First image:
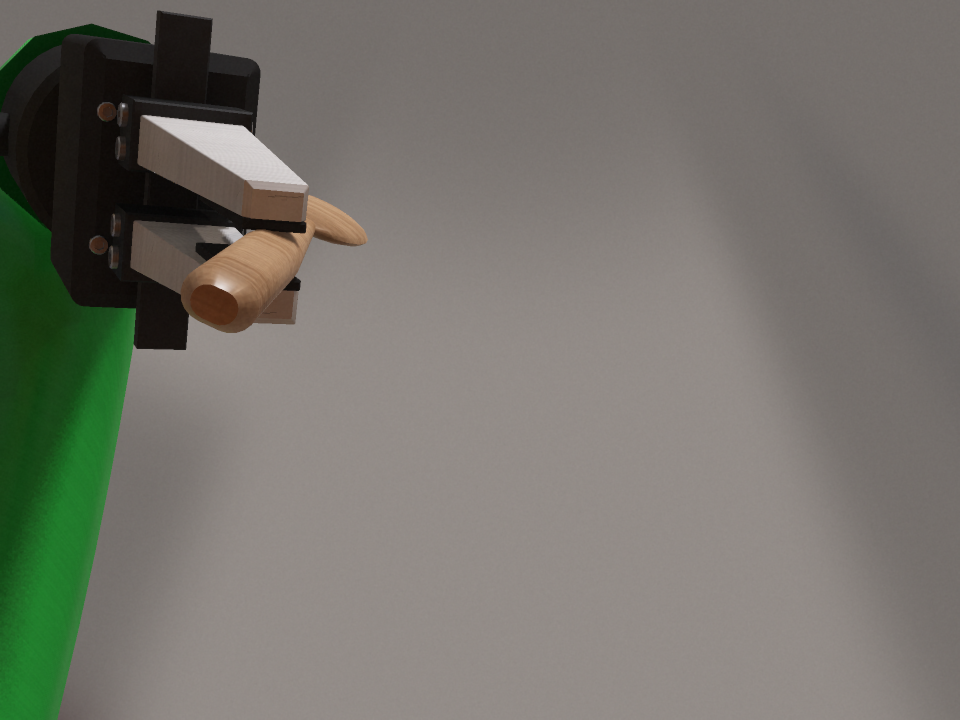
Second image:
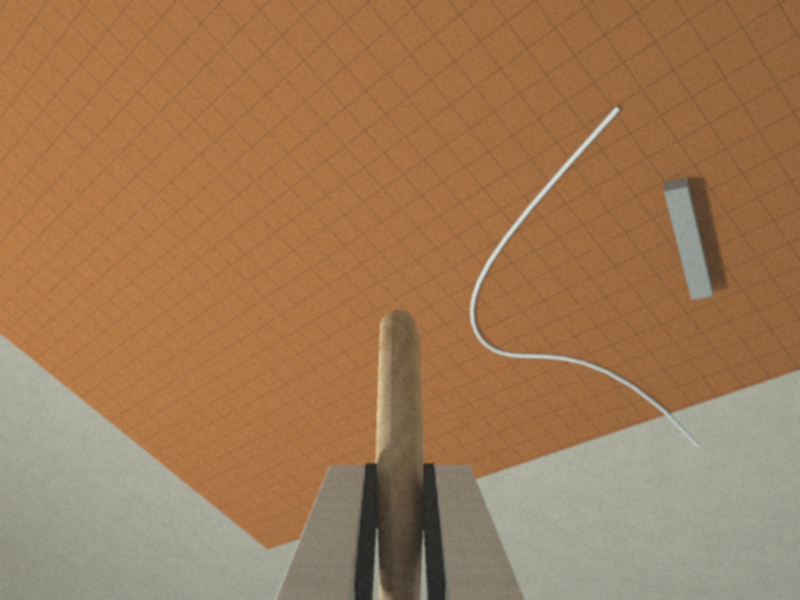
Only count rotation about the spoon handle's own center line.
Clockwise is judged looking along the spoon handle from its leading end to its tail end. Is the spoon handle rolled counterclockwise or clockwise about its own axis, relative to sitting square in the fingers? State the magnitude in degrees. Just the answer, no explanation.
clockwise, 18.9°
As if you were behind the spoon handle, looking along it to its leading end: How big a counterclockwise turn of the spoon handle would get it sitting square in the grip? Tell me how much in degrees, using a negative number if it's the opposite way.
-18.9
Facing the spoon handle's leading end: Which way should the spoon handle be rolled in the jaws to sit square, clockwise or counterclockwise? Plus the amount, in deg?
counterclockwise, 18.9°
